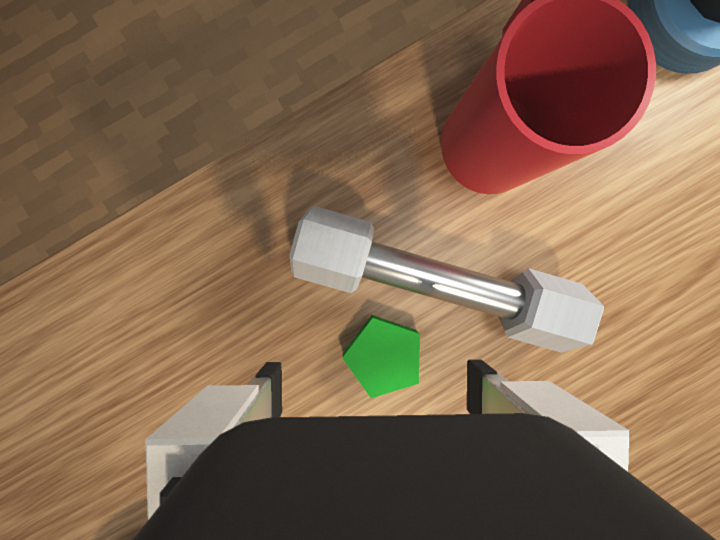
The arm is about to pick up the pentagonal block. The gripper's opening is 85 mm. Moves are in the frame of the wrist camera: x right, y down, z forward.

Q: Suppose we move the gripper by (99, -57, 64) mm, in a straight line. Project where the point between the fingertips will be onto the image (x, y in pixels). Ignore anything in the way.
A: (515, 265)

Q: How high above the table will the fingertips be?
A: 11 mm

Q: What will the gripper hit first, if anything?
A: The dumbbell
